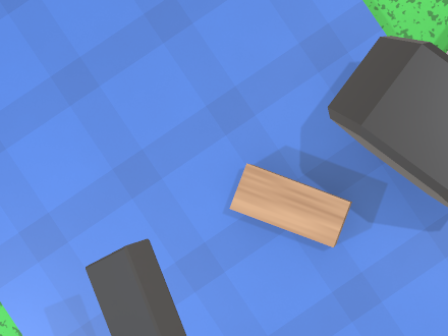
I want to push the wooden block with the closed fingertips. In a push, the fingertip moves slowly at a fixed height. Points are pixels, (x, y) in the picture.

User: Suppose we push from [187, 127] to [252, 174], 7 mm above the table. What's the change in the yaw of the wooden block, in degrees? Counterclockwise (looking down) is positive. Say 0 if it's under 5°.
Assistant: 0
